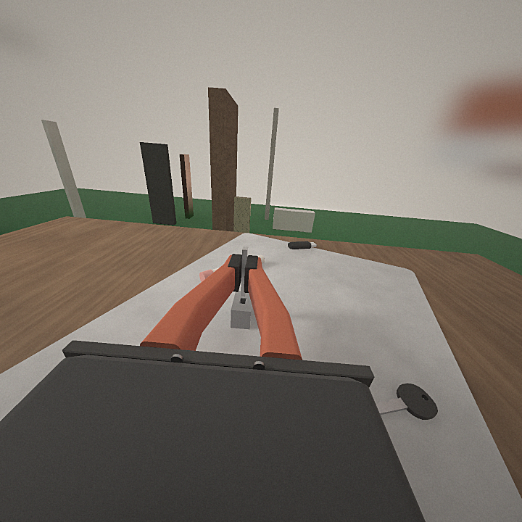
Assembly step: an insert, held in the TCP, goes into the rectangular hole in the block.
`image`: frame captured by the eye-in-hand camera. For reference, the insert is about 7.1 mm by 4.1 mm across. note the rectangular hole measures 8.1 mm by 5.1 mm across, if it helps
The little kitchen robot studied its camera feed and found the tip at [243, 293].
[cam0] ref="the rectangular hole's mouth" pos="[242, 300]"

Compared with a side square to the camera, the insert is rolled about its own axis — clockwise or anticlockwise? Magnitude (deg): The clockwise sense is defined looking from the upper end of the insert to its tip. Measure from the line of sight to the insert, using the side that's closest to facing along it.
Can't tell exactly from this view: probably between 24° clockwise and 25° anticlockwise. I'd look again from closer, or from another side.
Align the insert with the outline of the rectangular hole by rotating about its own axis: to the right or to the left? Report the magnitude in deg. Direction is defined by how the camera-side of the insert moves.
Hard to tell from this view: probably between 44° left and 6° right. I'd look again from closer, or from another side.
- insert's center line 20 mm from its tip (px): [244, 275]
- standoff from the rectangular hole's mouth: 7.7 mm
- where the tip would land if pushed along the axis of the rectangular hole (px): [242, 300]
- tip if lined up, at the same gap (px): [243, 294]
